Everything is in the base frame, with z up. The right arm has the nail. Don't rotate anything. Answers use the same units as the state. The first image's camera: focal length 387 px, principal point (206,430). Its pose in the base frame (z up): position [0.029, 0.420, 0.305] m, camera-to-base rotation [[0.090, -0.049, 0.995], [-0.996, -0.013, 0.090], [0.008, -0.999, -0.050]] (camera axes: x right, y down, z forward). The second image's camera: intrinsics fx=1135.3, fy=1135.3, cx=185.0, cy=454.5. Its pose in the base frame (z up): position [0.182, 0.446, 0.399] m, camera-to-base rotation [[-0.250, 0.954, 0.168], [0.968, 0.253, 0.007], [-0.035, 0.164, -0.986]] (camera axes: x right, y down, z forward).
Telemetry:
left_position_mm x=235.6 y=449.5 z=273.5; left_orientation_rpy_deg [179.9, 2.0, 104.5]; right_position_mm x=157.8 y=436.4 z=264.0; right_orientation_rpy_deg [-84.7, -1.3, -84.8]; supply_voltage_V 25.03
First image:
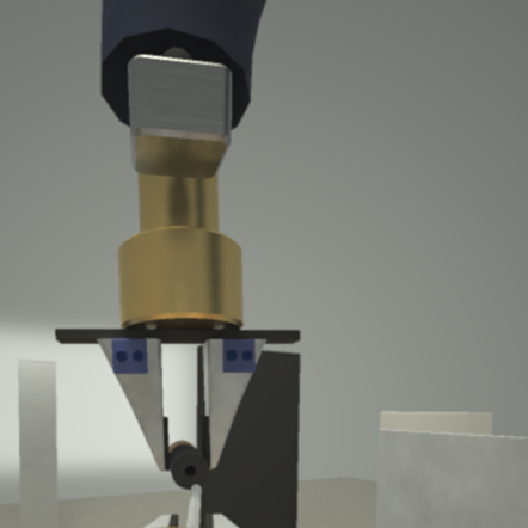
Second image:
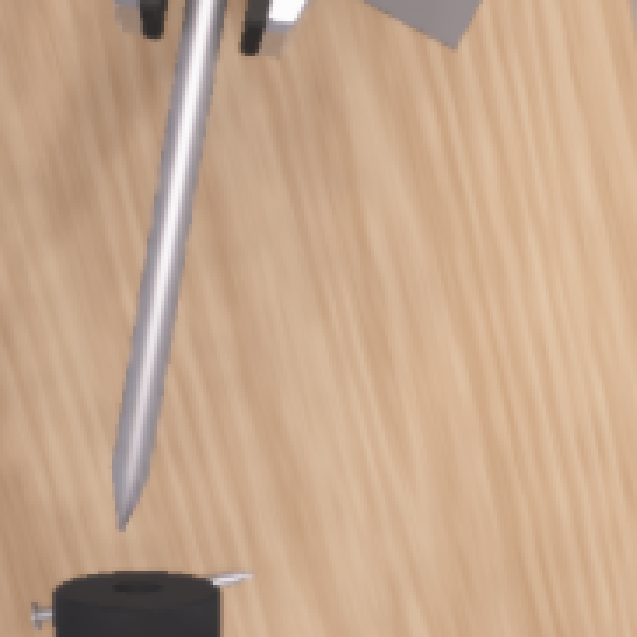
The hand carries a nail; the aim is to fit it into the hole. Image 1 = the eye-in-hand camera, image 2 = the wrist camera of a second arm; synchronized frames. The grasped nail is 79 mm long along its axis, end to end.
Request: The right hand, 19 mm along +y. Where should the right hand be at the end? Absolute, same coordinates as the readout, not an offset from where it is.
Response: x=157.8 y=455.4 z=264.0
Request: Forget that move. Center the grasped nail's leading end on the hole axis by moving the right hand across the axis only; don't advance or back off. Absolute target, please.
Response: x=156.9 y=438.6 z=269.7
